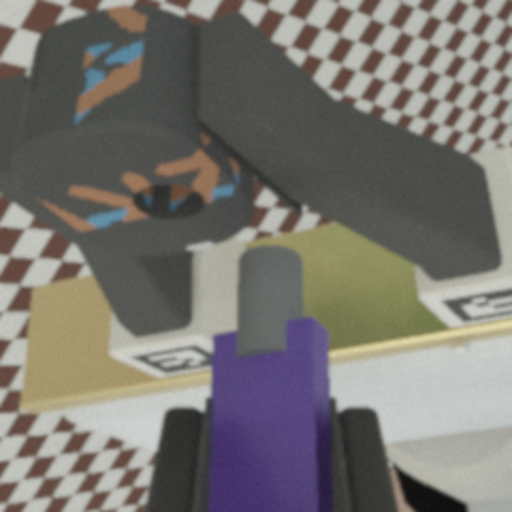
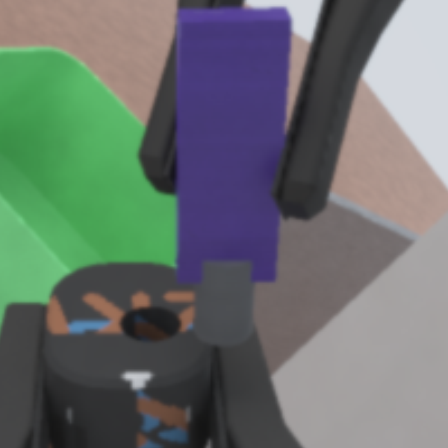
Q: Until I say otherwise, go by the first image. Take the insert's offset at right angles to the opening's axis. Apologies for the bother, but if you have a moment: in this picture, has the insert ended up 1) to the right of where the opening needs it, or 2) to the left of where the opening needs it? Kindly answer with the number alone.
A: 1
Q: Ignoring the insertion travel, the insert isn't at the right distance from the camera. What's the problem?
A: It's too far from the camera.
